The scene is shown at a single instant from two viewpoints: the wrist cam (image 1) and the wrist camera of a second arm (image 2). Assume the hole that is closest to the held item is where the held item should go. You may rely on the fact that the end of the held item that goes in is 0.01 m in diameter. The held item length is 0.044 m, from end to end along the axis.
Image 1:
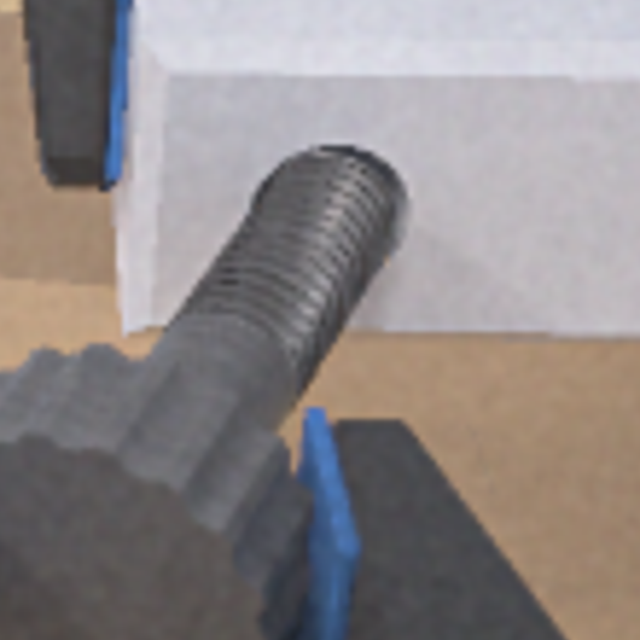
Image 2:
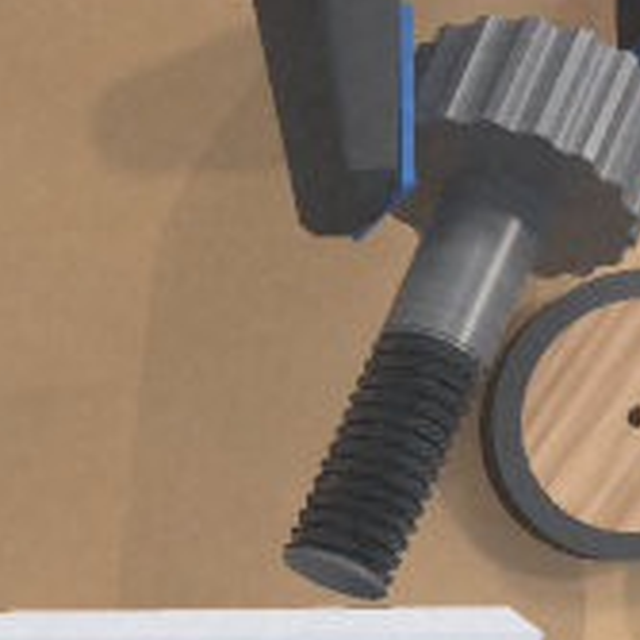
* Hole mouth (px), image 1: [328, 219]
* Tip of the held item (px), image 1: [334, 210]
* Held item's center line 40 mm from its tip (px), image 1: [105, 555]
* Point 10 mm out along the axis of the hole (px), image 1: [344, 285]
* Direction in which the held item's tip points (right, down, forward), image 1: [0.48, -0.62, 0.63]
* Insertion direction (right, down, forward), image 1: [0.07, -0.59, 0.81]
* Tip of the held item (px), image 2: [332, 577]
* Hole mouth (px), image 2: [324, 609]
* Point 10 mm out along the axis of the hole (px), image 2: [326, 492]
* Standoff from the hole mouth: 3 mm
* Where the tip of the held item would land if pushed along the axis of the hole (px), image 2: [331, 609]
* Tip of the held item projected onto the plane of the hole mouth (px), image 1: [330, 193]
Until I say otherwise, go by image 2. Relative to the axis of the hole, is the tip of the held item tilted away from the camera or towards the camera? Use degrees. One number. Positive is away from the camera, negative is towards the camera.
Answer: -14
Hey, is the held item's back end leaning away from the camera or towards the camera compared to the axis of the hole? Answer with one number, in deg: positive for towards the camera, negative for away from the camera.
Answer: -14
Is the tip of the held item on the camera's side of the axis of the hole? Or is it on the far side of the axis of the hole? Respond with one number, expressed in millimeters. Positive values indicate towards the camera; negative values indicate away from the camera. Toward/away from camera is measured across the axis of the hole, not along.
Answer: +2
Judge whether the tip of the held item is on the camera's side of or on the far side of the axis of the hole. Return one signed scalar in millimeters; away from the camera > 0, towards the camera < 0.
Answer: -2
